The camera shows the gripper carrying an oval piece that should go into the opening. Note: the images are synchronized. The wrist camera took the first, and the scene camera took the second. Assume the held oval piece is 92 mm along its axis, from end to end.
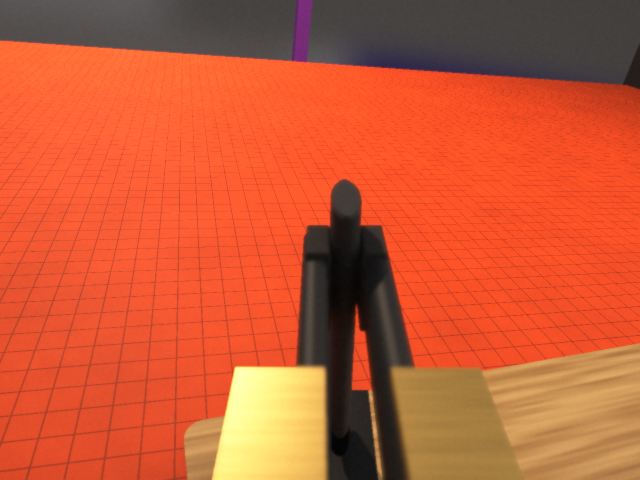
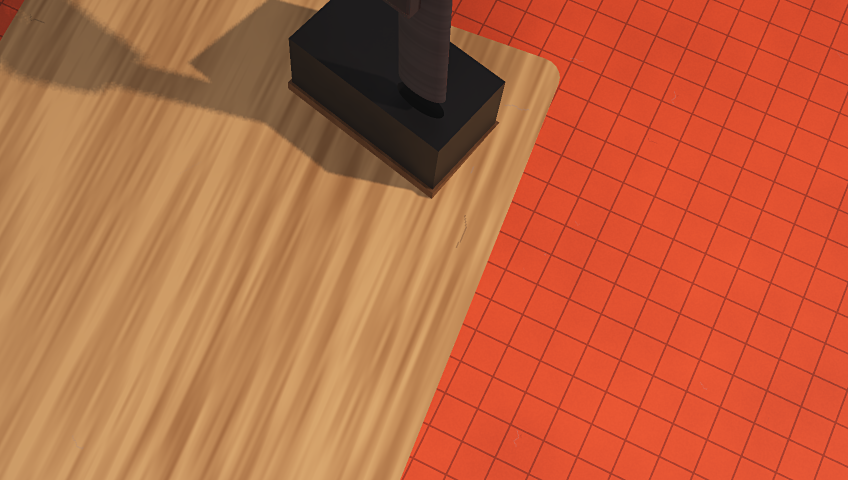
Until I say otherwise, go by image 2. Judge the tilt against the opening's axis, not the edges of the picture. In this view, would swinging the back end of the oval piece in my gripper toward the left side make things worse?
Yes
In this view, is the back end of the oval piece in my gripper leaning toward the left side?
Yes
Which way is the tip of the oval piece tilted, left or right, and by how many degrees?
Right, 3 degrees
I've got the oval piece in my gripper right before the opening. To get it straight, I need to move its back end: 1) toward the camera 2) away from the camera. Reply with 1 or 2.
1
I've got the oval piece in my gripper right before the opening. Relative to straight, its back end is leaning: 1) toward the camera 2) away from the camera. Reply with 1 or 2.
2
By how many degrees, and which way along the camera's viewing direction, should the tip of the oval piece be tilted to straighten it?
2° away from the camera
